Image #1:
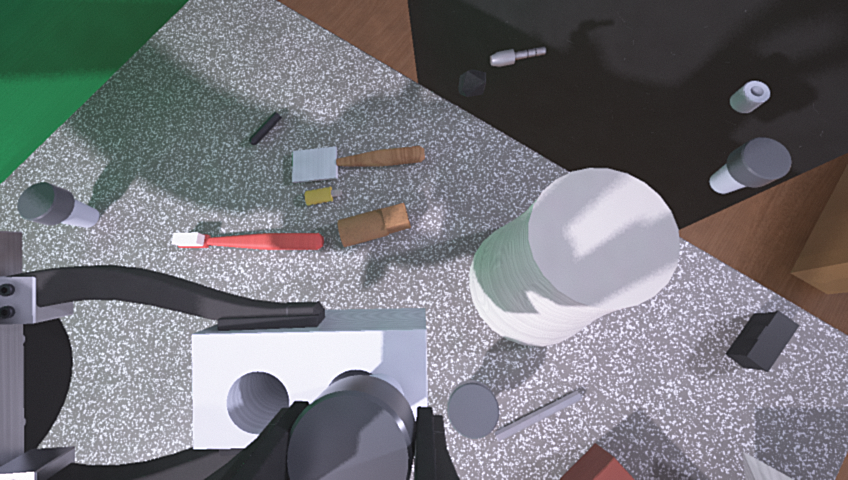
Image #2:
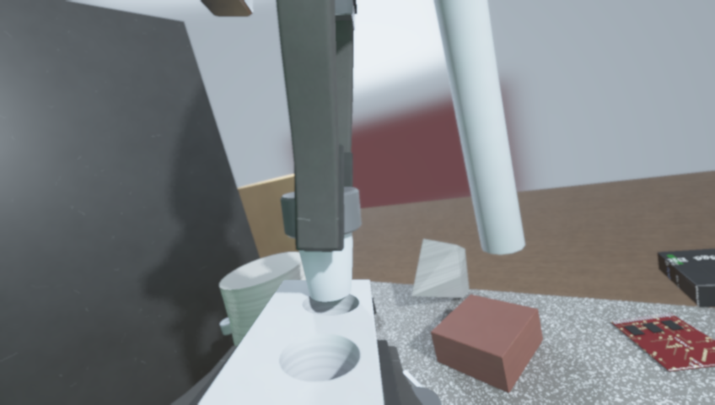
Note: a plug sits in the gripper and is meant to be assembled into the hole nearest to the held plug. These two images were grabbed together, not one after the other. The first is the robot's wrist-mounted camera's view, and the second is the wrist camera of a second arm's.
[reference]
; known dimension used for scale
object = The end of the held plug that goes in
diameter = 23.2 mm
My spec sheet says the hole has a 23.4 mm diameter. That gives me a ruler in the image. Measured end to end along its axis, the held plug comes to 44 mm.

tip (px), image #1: [379, 398]
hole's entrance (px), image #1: [355, 400]
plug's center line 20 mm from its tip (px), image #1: [367, 420]
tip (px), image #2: [330, 291]
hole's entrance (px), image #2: [331, 302]
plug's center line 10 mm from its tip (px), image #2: [328, 269]
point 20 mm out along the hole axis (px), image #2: [330, 254]
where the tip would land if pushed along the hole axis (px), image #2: [330, 293]
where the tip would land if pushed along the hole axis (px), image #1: [379, 397]
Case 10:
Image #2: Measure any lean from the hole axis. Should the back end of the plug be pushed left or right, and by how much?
Right, 5°
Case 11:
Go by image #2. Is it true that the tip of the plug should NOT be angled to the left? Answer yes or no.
no
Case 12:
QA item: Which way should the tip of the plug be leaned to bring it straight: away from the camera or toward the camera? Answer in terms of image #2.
The tip should be leaned 3° toward the camera.
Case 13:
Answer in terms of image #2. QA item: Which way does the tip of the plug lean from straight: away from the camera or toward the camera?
The tip leans 3° away from the camera.
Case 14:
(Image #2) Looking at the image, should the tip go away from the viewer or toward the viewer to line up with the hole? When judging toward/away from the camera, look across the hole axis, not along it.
toward
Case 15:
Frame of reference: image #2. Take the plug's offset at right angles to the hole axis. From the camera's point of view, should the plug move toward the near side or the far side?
Toward the near side.
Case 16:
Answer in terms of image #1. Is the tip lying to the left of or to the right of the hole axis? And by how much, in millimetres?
8.0 mm right
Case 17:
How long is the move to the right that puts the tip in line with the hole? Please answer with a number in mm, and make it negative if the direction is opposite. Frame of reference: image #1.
-8.0
